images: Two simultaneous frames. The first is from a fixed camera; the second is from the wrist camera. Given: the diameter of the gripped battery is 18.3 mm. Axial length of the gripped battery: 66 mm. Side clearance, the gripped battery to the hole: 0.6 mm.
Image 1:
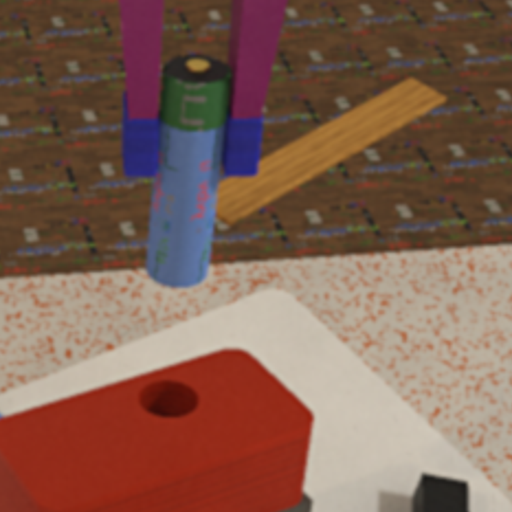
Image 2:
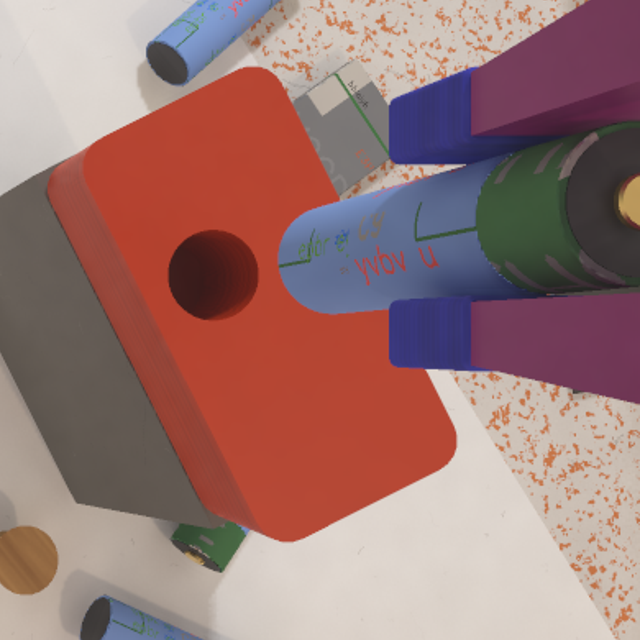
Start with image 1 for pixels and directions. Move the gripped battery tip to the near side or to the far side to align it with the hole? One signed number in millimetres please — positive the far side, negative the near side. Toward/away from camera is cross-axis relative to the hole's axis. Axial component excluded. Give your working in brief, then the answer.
Image 1: tip at (176, 271), hole at (168, 398)
Image 2: tip at (330, 260), hole at (213, 275)
Let g be the gap along the axis, d the offset away from image 1's camera, and s the offset to the right in image 1
s ≈ 0.0 mm
In image 1 it looks 38.0 mm out along the axis: 0.79 g + 0.61 d = 38.0
In image 2 it looks 18.6 mm out along the axis: 0.36 g - 0.9 d + 0.23 s = 18.6
Solving: g = 48.9 mm, d = -1.1 mm
So: 1.1

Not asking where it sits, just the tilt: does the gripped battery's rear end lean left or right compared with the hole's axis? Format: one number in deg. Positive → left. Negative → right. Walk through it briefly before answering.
Tip at (176, 271)
50 mm back along its center line: (192, 119)
If it were straight, that would be at (186, 116)
The difference has a component of 5.8 px right
At about 3.68 px/mm, that's 5.8 / 3.68 = 1.6 mm
Its rear end leans asin(1.6 / 50) = 2° that way, so its tip points left
So: -2

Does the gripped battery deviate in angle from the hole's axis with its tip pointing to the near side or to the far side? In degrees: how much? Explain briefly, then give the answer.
If it were straight, the gripped battery would be seen about 58° from end-on
It's seen about 56° from end-on
Its rear end leans 58 - 56 = 2° to the near side, so its tip points to the far side
So: 2° to the far side
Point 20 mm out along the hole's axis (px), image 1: (171, 348)
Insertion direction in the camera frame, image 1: [0.03, 0.79, 0.61]
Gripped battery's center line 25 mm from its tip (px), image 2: (419, 243)
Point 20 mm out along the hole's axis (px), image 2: (252, 269)
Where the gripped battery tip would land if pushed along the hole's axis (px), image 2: (218, 275)
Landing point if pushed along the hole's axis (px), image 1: (168, 400)
